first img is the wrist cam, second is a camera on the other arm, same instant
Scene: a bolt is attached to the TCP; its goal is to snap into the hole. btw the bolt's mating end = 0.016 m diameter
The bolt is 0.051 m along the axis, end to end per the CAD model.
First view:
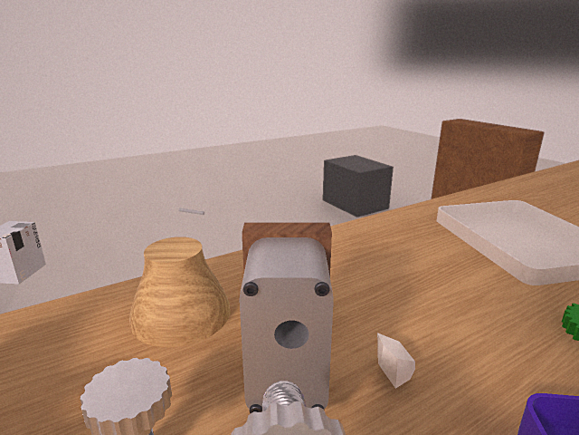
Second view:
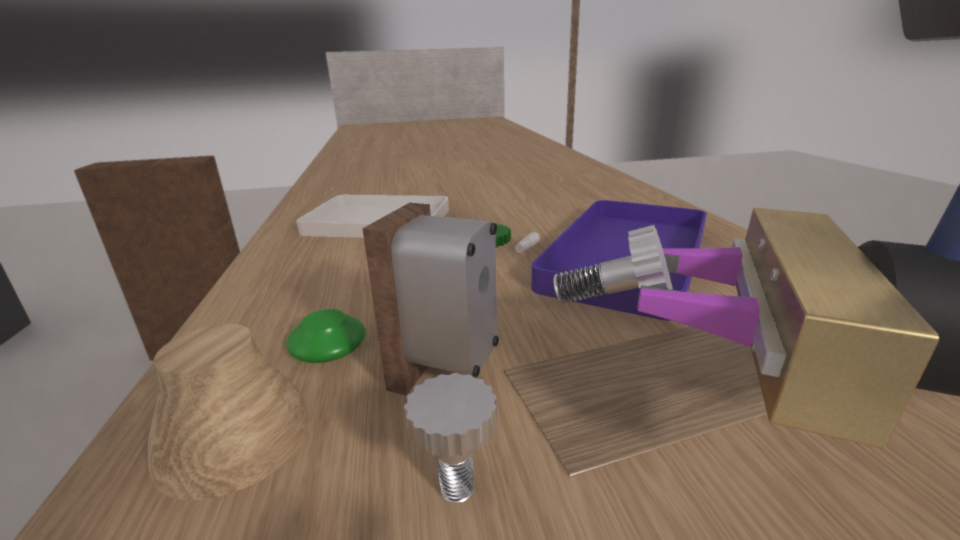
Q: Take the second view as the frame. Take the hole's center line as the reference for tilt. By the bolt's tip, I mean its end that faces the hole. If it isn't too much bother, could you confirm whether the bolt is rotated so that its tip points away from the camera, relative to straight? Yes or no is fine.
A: Yes
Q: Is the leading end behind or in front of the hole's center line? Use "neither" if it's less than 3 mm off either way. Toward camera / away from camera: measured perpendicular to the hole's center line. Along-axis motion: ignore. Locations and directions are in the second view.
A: in front
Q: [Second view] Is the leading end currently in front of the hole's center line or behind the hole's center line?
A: in front
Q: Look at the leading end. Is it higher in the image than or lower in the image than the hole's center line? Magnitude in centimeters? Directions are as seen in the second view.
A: higher, 0.15 cm
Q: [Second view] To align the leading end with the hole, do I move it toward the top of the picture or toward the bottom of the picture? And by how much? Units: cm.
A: down, 0.15 cm
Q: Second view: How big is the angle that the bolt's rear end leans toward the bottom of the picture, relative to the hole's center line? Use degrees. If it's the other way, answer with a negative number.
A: -20
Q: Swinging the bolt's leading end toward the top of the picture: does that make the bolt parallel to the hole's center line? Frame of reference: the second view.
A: yes
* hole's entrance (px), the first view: (291, 334)
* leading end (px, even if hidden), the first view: (283, 400)
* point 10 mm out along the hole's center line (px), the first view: (291, 349)
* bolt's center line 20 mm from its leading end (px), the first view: (285, 430)
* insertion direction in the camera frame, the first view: [0.00, -0.38, 0.92]
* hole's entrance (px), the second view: (484, 281)
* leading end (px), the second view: (558, 288)
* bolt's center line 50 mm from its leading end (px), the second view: (661, 265)
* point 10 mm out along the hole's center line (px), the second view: (501, 283)
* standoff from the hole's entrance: 4.21 cm
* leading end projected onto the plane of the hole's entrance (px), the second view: (481, 277)
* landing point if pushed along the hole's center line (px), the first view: (284, 328)
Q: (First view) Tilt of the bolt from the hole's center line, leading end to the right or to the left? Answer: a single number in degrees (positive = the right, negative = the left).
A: -3
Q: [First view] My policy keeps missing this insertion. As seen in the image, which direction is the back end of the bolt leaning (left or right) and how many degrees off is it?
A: Right, 3 degrees
